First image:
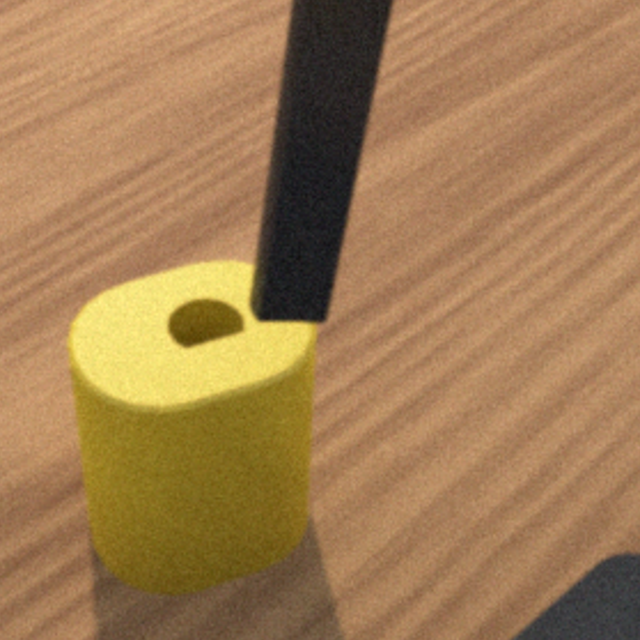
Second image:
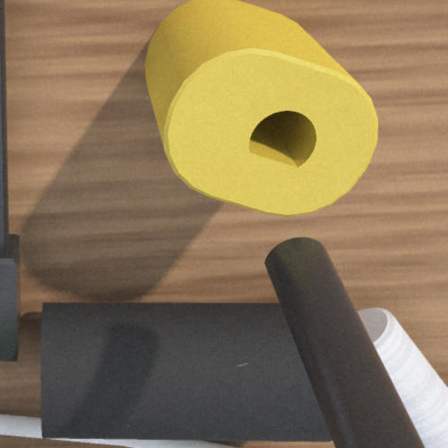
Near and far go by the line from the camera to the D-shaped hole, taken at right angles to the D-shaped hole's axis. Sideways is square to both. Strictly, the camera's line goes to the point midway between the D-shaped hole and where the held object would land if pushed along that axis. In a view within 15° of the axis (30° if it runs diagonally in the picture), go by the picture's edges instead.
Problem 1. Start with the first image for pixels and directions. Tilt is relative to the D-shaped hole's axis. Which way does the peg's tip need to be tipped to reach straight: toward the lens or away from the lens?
Toward the lens, by 3°.

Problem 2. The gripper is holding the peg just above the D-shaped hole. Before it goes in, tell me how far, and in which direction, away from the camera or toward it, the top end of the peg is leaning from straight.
3 degrees, toward the camera

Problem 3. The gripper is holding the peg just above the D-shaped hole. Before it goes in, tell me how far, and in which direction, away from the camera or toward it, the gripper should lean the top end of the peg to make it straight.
3 degrees, away from the camera

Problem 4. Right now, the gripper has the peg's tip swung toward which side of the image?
Left

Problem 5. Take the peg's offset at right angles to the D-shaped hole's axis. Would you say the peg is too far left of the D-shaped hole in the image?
No

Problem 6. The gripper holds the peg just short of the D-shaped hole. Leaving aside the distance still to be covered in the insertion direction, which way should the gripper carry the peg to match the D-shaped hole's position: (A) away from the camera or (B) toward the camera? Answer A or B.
A

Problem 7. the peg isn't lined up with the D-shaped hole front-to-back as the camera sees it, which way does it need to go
back, away from the camera

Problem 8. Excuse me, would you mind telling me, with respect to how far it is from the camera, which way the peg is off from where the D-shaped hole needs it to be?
Too near the camera

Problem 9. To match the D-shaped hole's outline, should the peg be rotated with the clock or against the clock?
against
